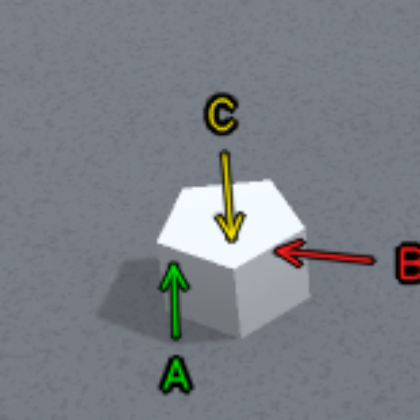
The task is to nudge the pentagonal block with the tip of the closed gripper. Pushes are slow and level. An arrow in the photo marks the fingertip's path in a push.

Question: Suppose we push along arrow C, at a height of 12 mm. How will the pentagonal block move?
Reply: It slides along with almost no turn.

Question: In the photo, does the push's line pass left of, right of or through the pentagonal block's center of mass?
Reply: Through it

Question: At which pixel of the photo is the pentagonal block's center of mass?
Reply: (233, 255)

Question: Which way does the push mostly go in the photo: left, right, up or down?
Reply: down

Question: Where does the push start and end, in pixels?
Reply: From (224, 154) to (231, 237)
